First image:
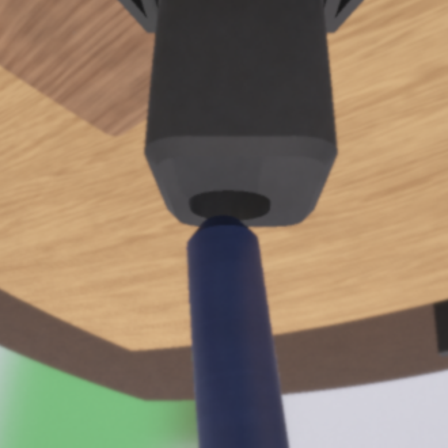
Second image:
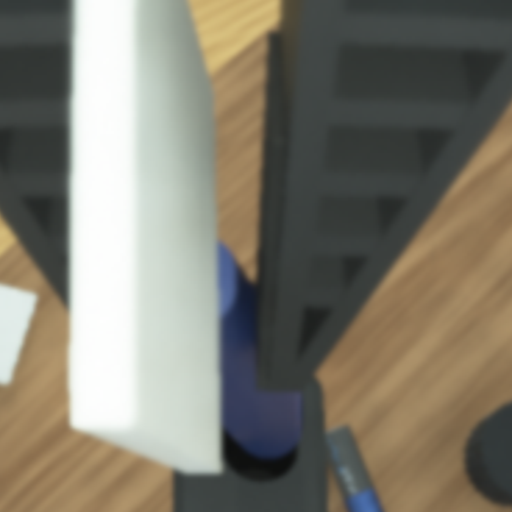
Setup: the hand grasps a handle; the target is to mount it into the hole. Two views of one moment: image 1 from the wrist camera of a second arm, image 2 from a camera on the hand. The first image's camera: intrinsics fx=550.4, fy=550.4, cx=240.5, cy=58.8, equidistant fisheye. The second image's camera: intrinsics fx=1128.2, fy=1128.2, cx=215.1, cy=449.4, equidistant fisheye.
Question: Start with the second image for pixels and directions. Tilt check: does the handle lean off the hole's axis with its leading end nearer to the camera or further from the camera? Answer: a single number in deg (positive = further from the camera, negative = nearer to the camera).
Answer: +20
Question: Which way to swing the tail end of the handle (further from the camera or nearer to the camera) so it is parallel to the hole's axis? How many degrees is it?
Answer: Further, 20°
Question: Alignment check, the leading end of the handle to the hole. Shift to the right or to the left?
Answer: Left
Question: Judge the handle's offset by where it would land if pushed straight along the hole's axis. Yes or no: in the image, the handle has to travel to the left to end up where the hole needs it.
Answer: Yes
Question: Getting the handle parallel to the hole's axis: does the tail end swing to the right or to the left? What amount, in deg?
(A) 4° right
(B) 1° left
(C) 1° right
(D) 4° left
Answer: A
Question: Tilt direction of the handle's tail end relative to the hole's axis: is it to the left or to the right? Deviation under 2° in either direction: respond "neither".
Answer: Left
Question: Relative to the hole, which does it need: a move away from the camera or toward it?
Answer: toward
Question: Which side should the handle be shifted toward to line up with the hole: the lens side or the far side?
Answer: the lens side
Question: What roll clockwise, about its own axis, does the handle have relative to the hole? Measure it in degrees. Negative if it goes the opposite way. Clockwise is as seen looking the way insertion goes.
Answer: 0
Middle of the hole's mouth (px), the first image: (229, 206)
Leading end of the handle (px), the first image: (221, 231)
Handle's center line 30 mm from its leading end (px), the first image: (239, 410)
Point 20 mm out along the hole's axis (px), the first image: (229, 331)
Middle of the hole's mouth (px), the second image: (260, 435)
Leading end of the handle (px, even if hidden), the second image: (269, 414)
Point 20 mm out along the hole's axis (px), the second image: (265, 381)
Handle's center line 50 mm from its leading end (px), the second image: (248, 371)
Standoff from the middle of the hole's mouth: 3 mm
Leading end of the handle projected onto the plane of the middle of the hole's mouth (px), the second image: (268, 422)
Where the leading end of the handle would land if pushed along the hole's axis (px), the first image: (221, 210)
